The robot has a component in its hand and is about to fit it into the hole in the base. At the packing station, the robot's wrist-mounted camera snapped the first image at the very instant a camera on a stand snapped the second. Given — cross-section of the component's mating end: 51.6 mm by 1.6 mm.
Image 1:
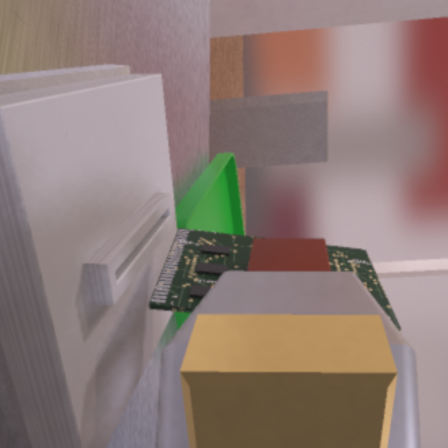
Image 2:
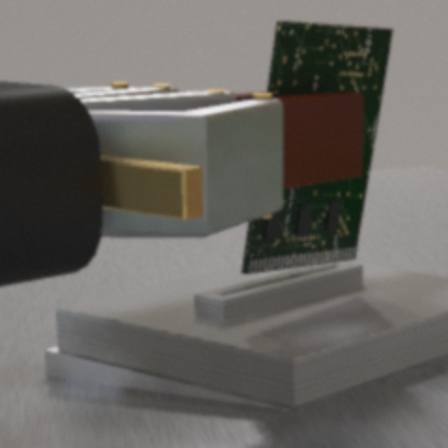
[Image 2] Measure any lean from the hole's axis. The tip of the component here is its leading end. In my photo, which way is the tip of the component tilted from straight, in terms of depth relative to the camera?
Away from the camera
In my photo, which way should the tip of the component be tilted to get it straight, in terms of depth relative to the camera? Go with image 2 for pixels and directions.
Toward the camera
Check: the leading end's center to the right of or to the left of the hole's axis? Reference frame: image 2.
Right
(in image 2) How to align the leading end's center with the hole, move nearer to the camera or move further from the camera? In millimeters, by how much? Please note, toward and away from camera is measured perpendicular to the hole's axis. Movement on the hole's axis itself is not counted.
Further, 5.0 mm
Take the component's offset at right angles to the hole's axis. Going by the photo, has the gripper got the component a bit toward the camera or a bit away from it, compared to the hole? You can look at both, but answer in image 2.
A bit toward the camera, 5.0 mm.
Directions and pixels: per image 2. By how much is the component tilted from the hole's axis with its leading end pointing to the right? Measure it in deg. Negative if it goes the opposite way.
-9.3
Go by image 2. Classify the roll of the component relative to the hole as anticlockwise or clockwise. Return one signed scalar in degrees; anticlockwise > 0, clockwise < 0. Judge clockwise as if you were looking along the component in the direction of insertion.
2.3
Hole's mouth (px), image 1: (147, 239)
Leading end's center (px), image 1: (165, 262)
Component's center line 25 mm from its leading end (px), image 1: (246, 270)
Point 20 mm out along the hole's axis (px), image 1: (212, 240)
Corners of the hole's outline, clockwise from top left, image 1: (169, 208), (170, 215), (117, 282), (116, 272)
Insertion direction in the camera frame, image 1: [-1.00, -0.02, 0.03]
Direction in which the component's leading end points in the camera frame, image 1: [-0.99, -0.11, -0.10]
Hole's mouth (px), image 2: (282, 279)
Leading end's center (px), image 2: (300, 266)
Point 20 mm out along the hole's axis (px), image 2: (280, 211)
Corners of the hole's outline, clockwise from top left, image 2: (216, 293), (335, 264), (342, 265), (223, 295)
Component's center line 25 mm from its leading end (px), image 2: (313, 181)
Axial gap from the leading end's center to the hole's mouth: 4.8 mm
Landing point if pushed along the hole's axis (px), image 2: (301, 282)
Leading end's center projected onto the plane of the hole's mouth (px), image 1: (150, 262)
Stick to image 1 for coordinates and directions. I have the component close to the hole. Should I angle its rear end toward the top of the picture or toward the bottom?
Top
